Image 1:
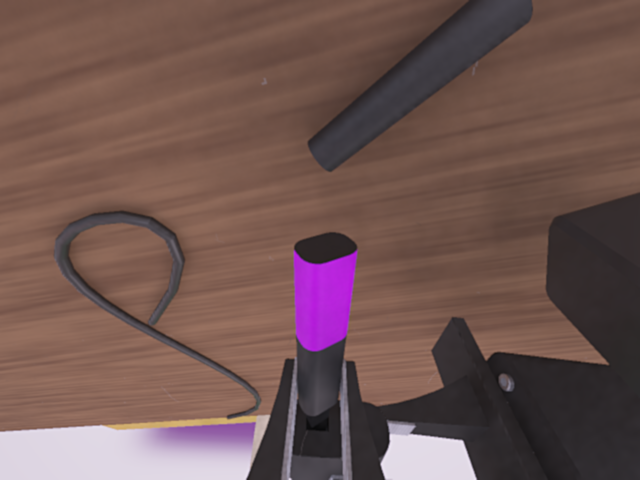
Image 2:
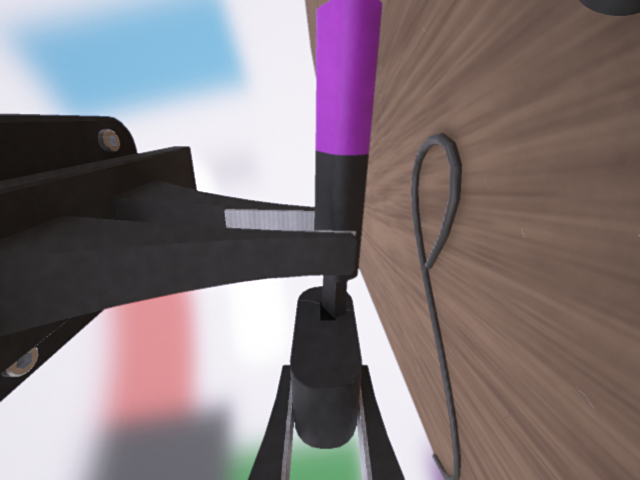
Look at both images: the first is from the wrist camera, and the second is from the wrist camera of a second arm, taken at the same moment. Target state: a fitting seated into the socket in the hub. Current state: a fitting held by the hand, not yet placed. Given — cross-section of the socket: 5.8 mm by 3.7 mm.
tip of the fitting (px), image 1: [317, 417]
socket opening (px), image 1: [317, 422]
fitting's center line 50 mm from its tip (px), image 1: [324, 269]
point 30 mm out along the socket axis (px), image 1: [326, 354]
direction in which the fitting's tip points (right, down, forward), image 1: [-0.03, 0.85, 0.53]
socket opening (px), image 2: [328, 310]
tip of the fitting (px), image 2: [333, 309]
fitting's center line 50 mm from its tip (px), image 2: [346, 46]
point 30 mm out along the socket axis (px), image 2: [330, 180]
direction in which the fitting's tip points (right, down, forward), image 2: [-0.02, 0.91, 0.41]
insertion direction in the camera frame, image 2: [0.00, 0.90, 0.44]
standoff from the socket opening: 0.03 cm
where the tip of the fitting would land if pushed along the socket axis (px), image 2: [333, 310]
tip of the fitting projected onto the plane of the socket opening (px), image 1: [317, 417]
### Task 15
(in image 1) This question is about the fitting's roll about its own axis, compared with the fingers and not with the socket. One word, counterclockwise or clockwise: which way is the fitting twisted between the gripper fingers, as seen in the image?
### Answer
counterclockwise
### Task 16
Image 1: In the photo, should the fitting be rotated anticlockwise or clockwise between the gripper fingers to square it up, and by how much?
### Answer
It should be rotated 32° clockwise between the fingers.
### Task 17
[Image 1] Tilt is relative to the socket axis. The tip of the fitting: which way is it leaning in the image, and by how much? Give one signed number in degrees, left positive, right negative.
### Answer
-2°
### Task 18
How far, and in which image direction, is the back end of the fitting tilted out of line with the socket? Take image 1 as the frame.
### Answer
2° to the left
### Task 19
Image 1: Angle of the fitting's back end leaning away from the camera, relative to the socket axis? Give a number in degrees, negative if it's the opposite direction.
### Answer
1
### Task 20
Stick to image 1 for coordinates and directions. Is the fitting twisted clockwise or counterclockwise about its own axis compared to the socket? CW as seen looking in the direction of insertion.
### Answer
counterclockwise
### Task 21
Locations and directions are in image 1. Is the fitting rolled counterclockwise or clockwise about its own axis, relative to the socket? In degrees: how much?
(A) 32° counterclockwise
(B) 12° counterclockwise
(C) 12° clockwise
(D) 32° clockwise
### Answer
A
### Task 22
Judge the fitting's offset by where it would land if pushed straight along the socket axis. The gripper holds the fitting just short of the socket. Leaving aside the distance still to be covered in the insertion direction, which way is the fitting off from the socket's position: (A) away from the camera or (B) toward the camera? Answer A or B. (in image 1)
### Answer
A
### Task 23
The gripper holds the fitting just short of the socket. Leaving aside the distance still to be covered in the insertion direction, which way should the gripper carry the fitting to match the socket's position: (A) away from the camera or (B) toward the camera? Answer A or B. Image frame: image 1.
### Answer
B
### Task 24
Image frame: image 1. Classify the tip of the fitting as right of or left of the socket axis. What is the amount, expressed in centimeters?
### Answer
left, 0.02 cm
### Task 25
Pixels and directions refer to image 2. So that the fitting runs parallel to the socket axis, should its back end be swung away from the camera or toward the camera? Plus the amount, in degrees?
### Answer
toward, 2°
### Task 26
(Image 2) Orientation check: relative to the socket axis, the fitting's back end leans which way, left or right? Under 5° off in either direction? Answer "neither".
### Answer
neither
